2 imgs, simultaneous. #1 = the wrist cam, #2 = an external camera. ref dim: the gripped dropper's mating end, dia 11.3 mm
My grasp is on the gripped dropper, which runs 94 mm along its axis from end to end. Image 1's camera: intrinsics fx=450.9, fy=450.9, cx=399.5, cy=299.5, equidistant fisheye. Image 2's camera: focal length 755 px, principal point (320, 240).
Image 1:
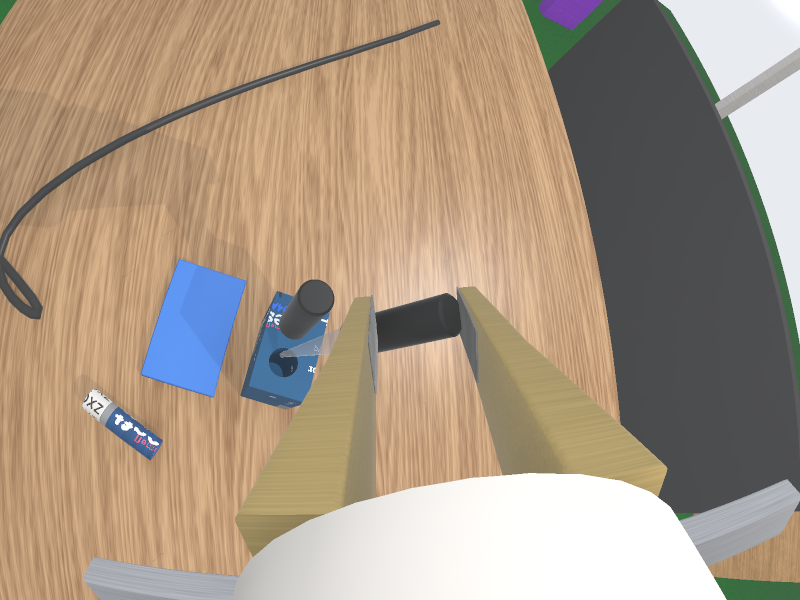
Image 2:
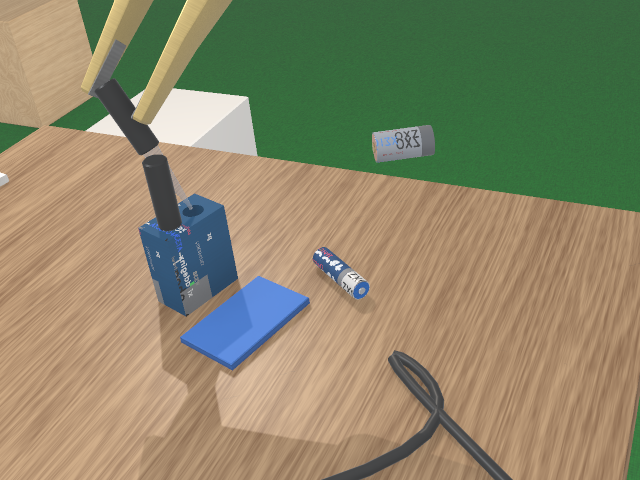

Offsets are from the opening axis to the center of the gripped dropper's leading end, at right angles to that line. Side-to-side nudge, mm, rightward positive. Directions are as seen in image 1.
1.7 mm

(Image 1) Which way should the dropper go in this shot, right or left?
It should go right.

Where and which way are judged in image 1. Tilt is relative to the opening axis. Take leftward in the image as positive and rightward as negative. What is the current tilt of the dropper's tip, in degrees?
28°

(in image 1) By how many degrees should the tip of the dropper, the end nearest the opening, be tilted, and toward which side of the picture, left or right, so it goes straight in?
28° to the right

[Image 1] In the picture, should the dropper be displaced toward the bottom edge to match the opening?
Yes

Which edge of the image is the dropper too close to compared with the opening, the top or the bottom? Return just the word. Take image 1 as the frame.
top
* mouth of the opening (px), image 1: (283, 362)
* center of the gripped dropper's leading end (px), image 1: (281, 355)
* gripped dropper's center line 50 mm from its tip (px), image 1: (357, 337)
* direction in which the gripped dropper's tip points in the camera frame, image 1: [-0.79, 0.22, 0.58]
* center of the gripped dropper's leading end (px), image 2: (191, 208)
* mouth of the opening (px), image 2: (193, 210)
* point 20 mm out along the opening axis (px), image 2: (187, 184)
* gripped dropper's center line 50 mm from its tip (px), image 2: (146, 144)
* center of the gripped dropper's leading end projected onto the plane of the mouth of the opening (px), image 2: (192, 213)
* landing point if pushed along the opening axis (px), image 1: (280, 356)

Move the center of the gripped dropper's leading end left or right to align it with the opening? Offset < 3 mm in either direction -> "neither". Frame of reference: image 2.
neither
